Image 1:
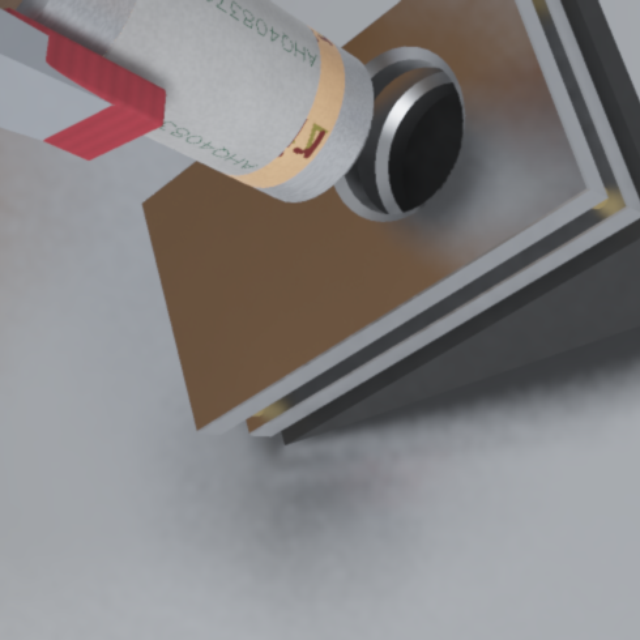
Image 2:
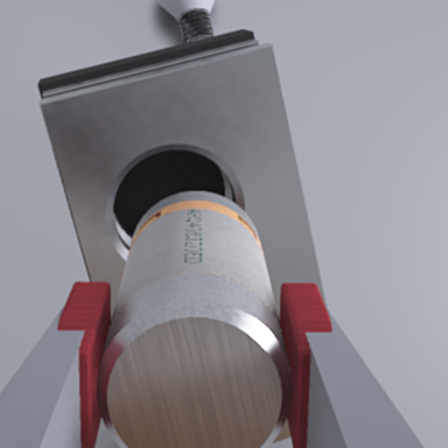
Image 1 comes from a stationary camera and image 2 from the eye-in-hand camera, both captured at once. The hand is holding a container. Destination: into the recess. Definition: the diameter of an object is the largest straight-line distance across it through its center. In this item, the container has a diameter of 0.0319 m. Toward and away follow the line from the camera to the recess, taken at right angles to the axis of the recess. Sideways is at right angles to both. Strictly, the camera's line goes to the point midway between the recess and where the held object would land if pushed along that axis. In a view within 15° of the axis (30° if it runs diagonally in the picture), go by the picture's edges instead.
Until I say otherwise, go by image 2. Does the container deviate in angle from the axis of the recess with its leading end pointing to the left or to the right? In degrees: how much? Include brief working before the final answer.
Leading end at (196, 250)
50 mm back along its center line: (195, 352)
If it were straight, that would be at (239, 347)
The difference has a component of 42.3 px to the left
At about 5.59 px/mm, that's 42.3 / 5.59 = 7.6 mm
Its tail end leans asin(7.6 / 50) = 9° that way, so its leading end points to the right
Final answer: Right, 9°
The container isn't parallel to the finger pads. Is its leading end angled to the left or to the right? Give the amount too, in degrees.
0°
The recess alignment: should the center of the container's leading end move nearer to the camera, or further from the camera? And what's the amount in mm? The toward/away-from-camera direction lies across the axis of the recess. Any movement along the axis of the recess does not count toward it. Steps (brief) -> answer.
Image 2: leading end at (196, 250), recess at (176, 212)
Image 1: leading end at (320, 130), recess at (393, 134)
Let g be the gap along the axis, d the offset away from image 2's camera, and s the offset to the right in image 2
s ≈ 0.6 mm
In image 2 it looks 10.6 mm out along the axis: 0.32 g + 0.95 d = 10.6
In image 1 it looks 13.4 mm out along the axis: 0.7 g + 0.38 d - 0.6 s = 13.4
Solving: g = 16.6 mm, d = 5.6 mm
Final answer: Nearer, 5.6 mm
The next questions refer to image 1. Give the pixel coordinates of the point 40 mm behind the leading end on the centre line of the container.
(146, 31)
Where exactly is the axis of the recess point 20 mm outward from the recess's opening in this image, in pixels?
(325, 105)
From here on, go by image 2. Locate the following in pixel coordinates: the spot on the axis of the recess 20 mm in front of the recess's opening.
(187, 237)
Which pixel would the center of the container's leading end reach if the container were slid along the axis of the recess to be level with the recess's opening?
(186, 229)
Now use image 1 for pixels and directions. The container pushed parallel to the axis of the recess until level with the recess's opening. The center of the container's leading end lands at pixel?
(377, 152)
